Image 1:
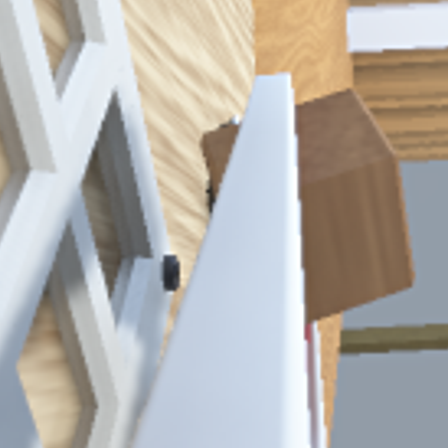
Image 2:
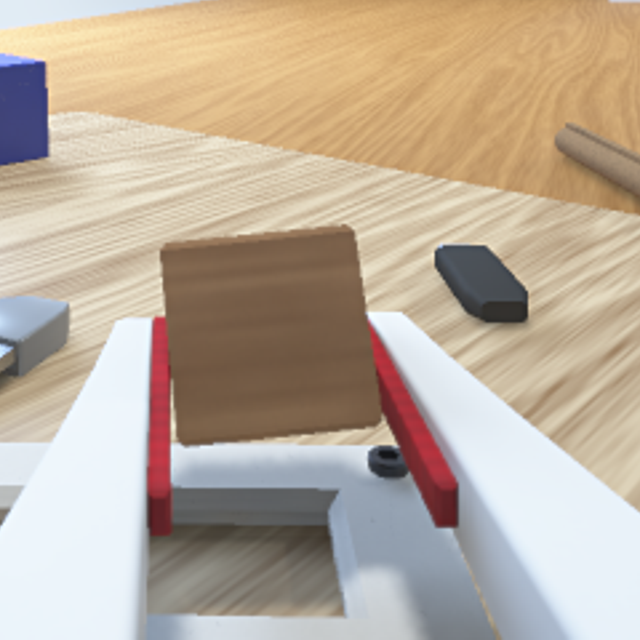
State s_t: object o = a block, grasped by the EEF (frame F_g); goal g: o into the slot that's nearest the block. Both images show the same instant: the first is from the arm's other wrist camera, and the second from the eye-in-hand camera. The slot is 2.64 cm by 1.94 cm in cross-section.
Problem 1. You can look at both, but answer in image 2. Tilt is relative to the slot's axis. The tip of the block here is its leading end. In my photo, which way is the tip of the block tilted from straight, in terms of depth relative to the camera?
Toward the camera

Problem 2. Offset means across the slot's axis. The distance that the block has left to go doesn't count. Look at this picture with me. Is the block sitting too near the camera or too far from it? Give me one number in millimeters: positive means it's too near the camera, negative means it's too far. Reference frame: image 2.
-3.8 mm

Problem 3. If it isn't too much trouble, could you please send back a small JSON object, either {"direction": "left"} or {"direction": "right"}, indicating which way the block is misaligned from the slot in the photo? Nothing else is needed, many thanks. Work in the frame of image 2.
{"direction": "right"}

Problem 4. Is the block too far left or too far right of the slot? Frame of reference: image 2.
right

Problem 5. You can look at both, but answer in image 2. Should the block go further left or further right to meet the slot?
left

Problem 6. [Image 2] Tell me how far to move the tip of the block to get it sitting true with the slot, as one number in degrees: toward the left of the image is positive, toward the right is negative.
6°
